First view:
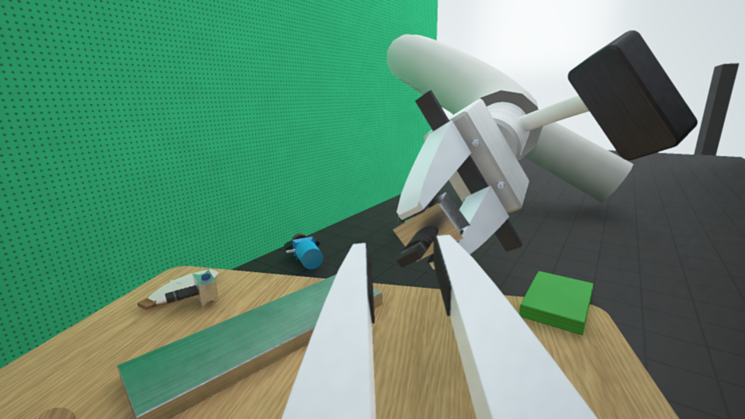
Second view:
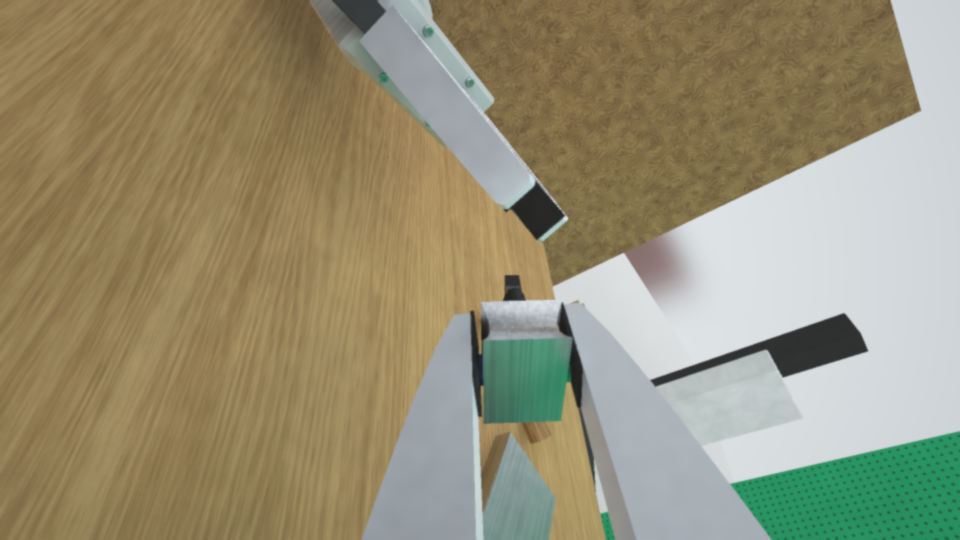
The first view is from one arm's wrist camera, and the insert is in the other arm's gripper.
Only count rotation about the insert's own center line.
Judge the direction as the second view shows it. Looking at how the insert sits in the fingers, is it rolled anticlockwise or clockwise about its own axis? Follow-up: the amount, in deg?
5° clockwise
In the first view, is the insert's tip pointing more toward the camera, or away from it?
toward
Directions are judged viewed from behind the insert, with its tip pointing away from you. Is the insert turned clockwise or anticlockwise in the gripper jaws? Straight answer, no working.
clockwise
